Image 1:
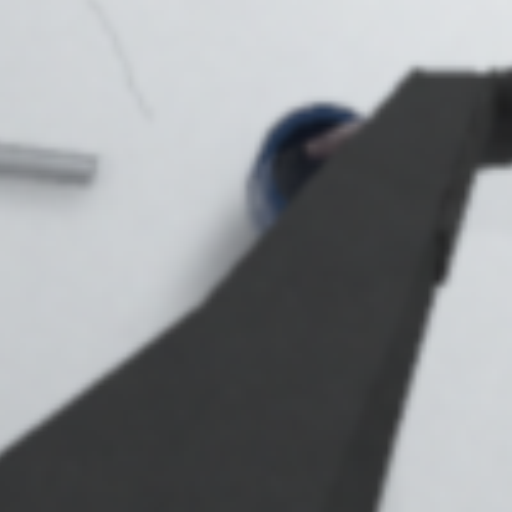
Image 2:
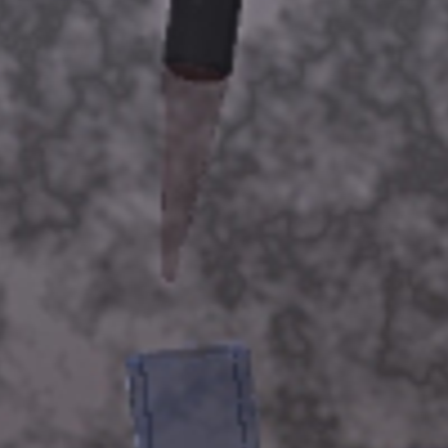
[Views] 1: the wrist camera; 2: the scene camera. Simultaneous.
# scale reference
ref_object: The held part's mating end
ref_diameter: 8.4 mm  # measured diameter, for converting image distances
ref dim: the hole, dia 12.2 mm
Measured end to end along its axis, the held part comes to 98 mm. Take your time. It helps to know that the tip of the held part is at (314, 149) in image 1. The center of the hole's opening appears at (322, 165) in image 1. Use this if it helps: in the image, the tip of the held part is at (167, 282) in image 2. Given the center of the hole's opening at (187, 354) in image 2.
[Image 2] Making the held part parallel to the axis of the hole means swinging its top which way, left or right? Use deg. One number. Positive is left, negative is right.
14
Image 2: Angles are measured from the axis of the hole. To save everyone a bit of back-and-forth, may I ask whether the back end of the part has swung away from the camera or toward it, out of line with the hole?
Away
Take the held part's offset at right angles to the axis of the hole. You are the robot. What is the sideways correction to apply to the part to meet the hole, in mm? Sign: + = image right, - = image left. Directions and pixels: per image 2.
+1.6 mm
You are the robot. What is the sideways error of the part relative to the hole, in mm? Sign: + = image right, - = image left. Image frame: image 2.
-1.6 mm
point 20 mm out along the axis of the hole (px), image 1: (331, 147)
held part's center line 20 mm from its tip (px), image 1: (398, 135)
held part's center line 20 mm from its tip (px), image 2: (187, 133)
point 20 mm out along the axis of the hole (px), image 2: (170, 200)
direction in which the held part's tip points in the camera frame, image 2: [-0.11, 0.98, -0.15]
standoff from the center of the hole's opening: 9.5 mm
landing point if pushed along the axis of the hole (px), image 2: (175, 355)
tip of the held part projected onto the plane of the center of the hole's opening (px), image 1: (311, 157)
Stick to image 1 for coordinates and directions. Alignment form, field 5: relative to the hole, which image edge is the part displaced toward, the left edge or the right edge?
Left edge
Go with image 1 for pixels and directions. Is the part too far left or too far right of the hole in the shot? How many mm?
Left, 1.4 mm
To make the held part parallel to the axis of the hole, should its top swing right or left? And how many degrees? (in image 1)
23° left
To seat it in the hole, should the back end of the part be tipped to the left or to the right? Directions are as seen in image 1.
left
